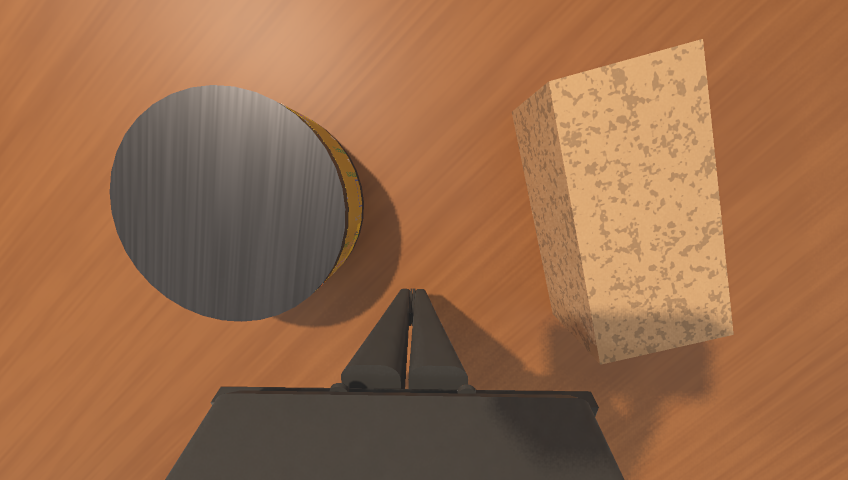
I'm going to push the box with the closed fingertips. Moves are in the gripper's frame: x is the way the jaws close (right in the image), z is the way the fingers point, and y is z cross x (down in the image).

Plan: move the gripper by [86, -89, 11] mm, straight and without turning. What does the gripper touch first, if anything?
The box
